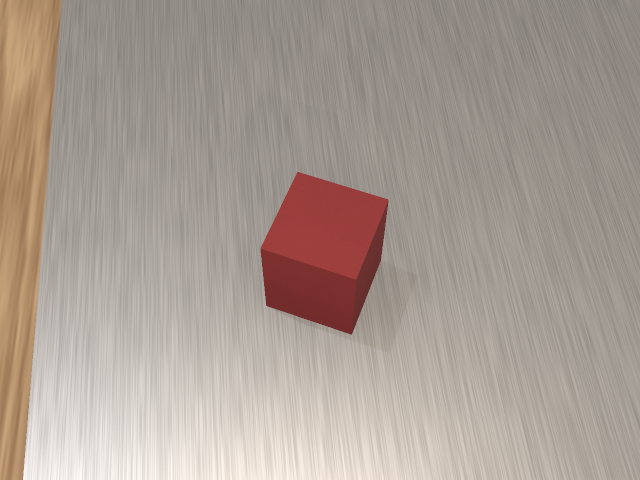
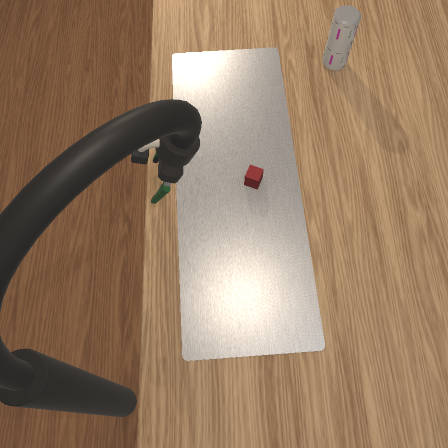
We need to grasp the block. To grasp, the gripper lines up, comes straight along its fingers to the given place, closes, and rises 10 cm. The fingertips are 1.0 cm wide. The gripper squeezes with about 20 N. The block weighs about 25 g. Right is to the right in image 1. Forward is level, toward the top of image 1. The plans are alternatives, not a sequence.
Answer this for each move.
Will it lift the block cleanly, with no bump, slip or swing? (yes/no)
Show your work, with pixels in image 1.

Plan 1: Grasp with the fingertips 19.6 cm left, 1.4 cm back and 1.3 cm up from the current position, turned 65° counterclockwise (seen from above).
Open fingertips: (190, 198) and (456, 288)
Their height above the table: 2.7 cm
Way in: clear.
The fingers overlap it by 1.0 cm from their tips.
Width at the pads: 2.7 cm
Once gripped, the pads press on it head-on.
Weight: about 25 g
Center of mass: (325, 254)
The pads can hold that.
Answer: yes

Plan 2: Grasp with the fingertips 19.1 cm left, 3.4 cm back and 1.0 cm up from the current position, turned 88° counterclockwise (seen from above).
Open fingertips: (190, 309) and (485, 304)
Their height above the table: 2.4 cm
Way in: clear.
The fingers overlap it by 0.3 cm from their tips.
They meet a corner or a slope.
That's too steep for friction to hold.
Answer: no

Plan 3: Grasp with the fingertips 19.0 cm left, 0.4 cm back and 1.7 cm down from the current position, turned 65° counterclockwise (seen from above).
Open fingertips: (222, 224) and (459, 307)
Their height above the table: -0.4 cm
Way in: a finger hits the table at (211, 234).
Answer: no

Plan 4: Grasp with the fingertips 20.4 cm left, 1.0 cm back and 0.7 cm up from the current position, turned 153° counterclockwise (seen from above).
Open fingertips: (228, 358) and (345, 141)
Their height above the table: 2.1 cm
Way in: clear.
The fingers overlap it by 1.7 cm from their tips.
Width at the pads: 2.8 cm
Once gripped, the pads press on it head-on.
Weight: about 25 g
Center of mass: (325, 254)
The pads can hold that.
Answer: yes

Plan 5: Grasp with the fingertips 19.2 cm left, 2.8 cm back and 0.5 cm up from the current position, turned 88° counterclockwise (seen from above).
Open fingertips: (188, 299) and (475, 294)
Their height above the table: 1.9 cm
Way in: clear.
The fingers overlap it by 1.5 cm from their tips.
They meet a corner or a slope.
That's too steep for friction to hold.
Answer: no

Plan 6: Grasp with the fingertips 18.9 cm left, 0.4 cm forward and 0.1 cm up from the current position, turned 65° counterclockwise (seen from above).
Open fingertips: (221, 174) and (468, 256)
Their height above the table: 1.5 cm
Way in: clear.
The fingers overlap it by 2.4 cm from their tips.
Width at the pads: 2.7 cm
Once gripped, the pads press on it head-on.
Weight: about 25 g
Center of mass: (325, 254)
The pads can hold that.
Answer: yes
